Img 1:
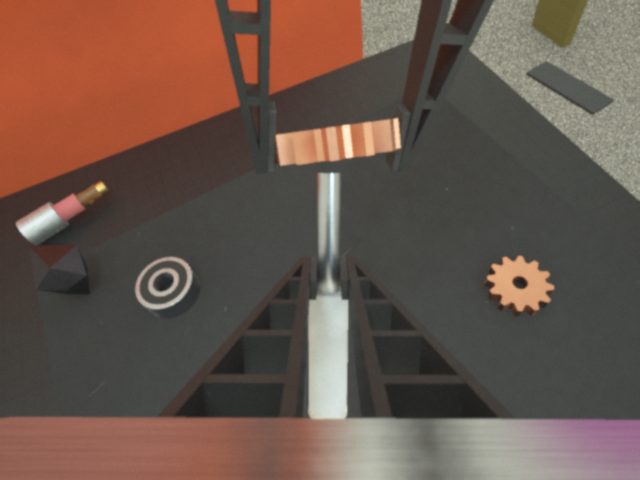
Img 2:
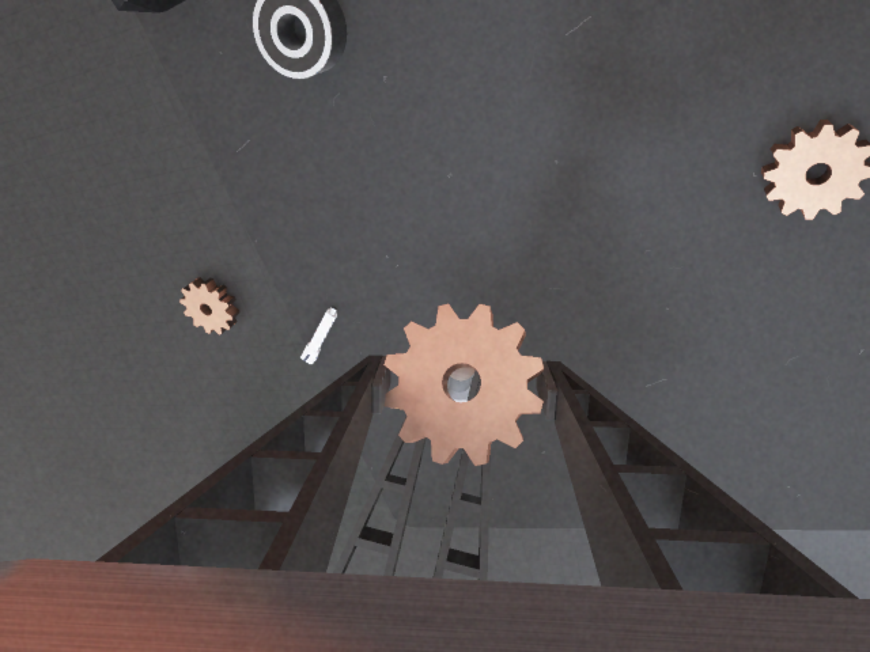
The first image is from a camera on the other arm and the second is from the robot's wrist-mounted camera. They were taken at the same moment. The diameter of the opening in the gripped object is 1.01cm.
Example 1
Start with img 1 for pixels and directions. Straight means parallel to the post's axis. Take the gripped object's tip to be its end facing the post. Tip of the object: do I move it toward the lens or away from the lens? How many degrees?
Toward the lens, 2°

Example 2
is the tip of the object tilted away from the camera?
yes

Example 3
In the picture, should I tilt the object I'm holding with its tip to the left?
Yes

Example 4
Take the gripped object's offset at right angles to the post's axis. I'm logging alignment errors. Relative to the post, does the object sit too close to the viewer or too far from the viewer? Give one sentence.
It sits too close to the viewer.

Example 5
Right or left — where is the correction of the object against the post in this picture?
Left
